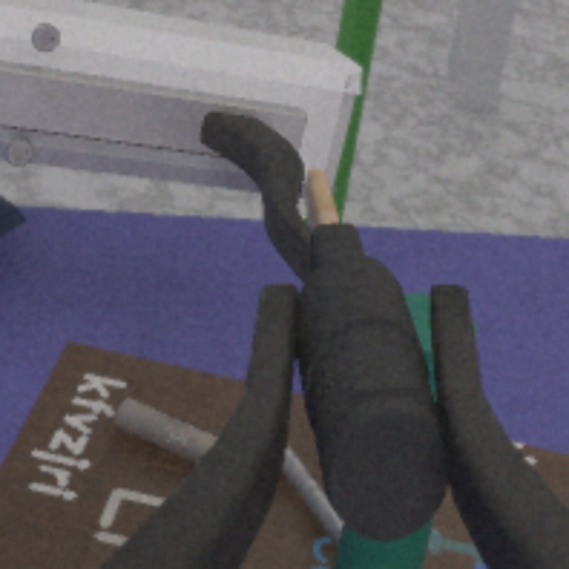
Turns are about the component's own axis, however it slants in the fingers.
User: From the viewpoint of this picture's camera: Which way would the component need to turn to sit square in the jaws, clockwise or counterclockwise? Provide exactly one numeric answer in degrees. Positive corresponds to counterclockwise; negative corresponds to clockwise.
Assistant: 0.2
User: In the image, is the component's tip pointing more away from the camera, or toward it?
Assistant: Away
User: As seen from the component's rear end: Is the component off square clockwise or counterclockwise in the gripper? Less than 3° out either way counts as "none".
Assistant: none
